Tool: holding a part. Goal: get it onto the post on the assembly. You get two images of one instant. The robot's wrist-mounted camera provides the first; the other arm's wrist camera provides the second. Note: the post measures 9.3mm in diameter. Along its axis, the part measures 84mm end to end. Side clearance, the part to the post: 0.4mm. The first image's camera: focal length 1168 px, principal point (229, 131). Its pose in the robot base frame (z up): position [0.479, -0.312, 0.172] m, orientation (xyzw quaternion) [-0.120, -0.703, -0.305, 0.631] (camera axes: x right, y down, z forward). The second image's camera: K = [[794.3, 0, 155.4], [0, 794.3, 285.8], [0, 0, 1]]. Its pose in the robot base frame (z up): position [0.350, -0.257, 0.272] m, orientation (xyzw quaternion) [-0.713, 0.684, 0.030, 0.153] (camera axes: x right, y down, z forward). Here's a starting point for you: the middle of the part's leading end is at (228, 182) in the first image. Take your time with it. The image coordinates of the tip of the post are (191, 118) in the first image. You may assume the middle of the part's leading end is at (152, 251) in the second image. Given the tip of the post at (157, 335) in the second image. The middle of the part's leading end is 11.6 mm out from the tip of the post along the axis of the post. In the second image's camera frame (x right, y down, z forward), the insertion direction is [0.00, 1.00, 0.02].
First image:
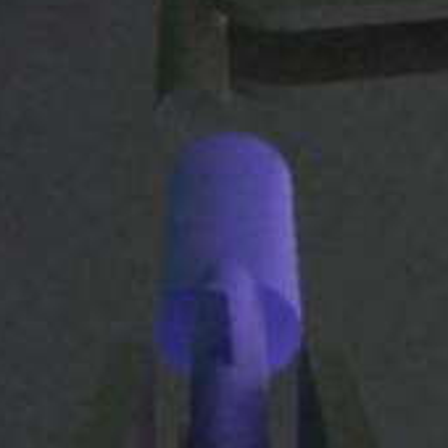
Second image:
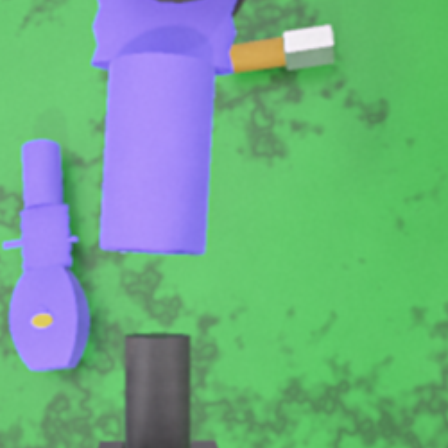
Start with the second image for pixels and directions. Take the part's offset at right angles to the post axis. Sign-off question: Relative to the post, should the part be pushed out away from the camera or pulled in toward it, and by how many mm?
Out away from the camera, 4 mm
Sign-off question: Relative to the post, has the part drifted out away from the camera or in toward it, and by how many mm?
In toward the camera, 4 mm
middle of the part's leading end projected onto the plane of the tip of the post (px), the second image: (152, 338)
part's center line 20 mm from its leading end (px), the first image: (228, 301)
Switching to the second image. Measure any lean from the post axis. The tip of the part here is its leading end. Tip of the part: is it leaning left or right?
Left.
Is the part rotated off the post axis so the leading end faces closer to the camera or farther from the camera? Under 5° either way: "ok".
ok
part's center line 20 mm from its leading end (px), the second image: (160, 102)
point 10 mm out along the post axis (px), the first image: (191, 170)
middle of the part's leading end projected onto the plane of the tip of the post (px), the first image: (227, 121)
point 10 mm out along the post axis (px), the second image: (157, 264)
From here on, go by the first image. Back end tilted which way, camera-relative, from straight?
Toward the camera.
